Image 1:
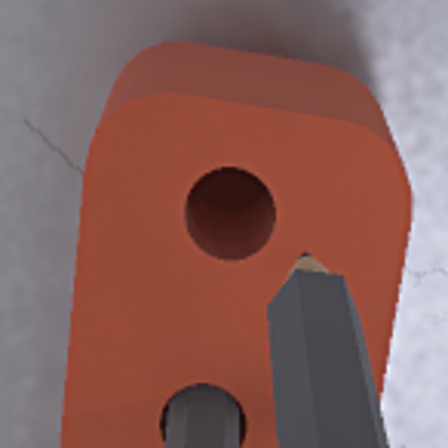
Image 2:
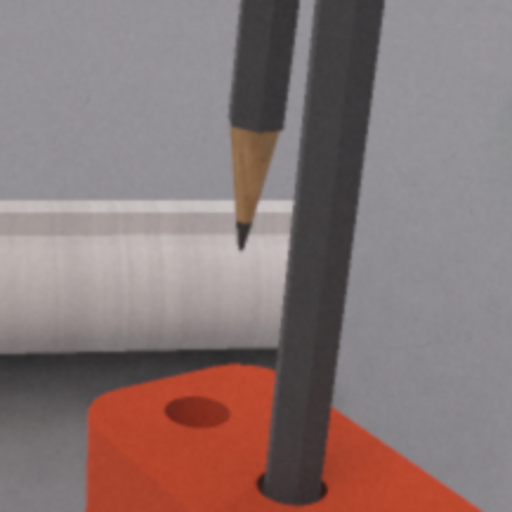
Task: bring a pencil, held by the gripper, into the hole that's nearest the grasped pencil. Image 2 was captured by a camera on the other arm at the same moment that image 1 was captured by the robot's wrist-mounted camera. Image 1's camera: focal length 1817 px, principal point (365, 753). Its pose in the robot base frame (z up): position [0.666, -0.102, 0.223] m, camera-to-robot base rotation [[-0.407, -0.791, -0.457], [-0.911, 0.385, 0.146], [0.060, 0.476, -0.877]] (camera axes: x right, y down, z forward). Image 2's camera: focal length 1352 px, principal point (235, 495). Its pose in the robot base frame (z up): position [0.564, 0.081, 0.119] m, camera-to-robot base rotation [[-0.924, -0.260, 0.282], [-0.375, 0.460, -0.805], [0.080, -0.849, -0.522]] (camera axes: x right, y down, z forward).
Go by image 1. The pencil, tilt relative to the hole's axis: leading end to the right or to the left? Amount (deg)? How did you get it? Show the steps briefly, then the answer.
Leading end at (304, 256)
30 mm back along its center line: (320, 356)
If it were straight, that would be at (316, 345)
The difference has a component of 3.6 px to the right
At about 12.36 px/mm, that's 3.6 / 12.36 = 0.3 mm
Its back end leans asin(0.3 / 30) = 1° that way, so its leading end points to the left
=> 1° left

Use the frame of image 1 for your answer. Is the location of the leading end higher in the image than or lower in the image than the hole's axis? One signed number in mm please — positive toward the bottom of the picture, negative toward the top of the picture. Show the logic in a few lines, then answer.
Leading end at (304, 256), hole at (230, 214)
Gap along the axis ≈ 23.3 mm
Pushed straight in, it lands at (298, 204)
Its miss has a component of 9.6 px toward the top of the picture
Scale that way ≈ 9.65 px/mm
Offset = 9.6 / 9.65 = 1.0 mm
=> -1.0

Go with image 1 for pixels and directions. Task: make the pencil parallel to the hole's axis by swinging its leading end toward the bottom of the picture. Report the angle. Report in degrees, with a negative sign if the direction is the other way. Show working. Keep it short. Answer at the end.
Leading end at (304, 256)
30 mm back along its center line: (320, 356)
If it were straight, that would be at (316, 345)
The difference has a component of 10.9 px toward the bottom of the picture
At about 12.25 px/mm, that's 10.9 / 12.25 = 0.9 mm
Its back end leans asin(0.9 / 30) = 2° that way, so its leading end points toward the top of the picture
=> 2
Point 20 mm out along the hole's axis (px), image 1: (229, 259)
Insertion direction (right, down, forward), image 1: [-0.06, -0.48, 0.88]
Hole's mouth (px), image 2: (197, 412)
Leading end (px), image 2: (240, 249)
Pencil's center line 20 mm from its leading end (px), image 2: (257, 109)
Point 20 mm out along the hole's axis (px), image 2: (206, 285)
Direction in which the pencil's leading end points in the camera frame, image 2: [-0.11, 0.84, 0.53]
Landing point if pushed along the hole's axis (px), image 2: (228, 396)

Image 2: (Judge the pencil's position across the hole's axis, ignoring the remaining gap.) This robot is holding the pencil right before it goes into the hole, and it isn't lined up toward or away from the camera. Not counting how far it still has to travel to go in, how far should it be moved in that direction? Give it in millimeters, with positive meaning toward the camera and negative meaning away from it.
+5.8 mm

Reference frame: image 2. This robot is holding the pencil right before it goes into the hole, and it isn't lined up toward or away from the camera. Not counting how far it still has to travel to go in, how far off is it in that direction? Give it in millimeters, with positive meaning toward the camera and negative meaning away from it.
-5.8 mm
